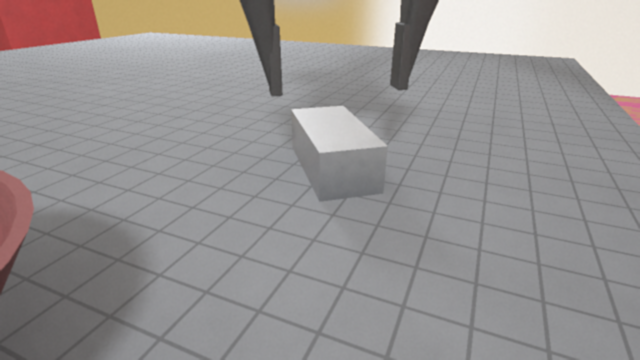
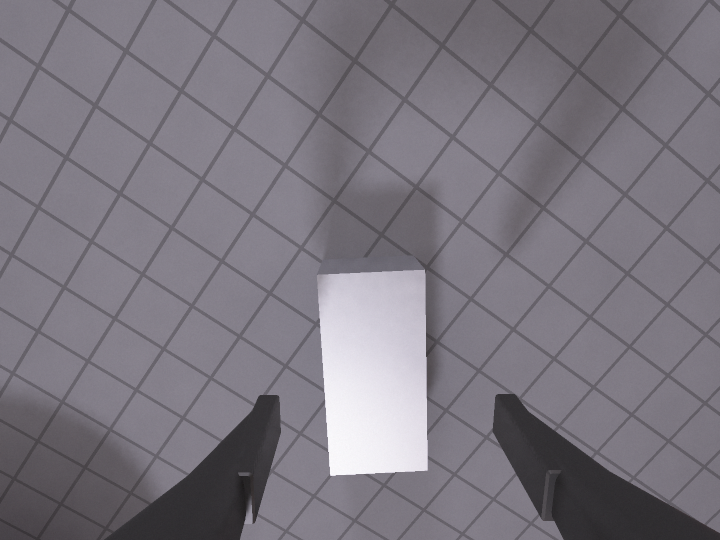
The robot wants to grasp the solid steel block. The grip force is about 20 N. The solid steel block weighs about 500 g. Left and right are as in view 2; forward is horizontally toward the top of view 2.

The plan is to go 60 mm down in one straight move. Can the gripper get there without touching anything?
No.
